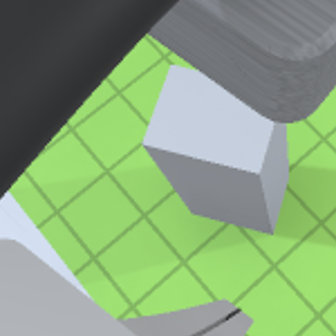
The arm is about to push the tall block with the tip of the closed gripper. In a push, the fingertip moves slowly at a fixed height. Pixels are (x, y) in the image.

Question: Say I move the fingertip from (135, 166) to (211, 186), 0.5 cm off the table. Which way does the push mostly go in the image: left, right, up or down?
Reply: right

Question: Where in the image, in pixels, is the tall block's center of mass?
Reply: (230, 163)

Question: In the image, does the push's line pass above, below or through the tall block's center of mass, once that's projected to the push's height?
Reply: Through it

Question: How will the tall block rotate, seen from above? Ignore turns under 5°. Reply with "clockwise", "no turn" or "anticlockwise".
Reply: no turn
